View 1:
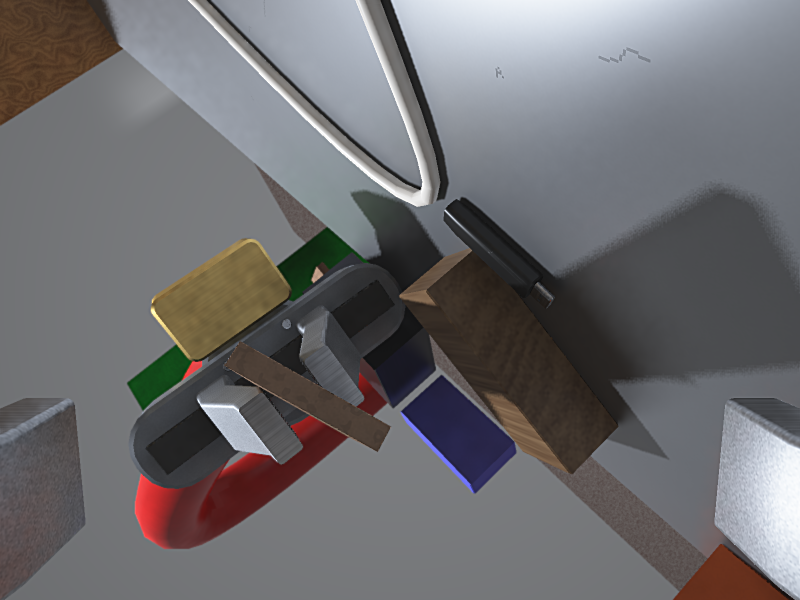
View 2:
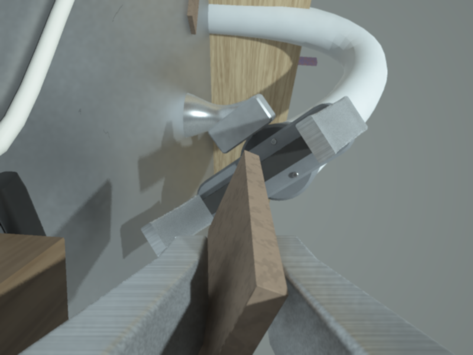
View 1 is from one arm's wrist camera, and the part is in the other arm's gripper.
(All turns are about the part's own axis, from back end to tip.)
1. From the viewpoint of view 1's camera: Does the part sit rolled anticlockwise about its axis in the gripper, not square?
Yes

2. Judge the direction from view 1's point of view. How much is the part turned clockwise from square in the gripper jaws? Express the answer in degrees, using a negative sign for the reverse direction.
-23.1

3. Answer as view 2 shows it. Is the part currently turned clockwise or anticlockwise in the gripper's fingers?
Clockwise

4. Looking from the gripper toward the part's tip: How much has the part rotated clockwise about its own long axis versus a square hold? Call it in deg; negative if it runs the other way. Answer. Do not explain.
23.1

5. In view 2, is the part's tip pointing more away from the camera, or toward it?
Away
